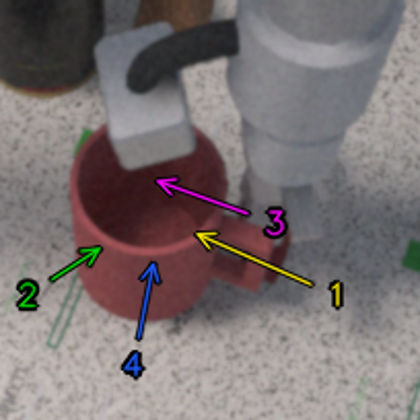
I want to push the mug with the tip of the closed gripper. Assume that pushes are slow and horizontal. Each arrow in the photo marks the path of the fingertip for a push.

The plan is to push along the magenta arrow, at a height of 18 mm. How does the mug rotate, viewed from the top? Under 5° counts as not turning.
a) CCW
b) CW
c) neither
a
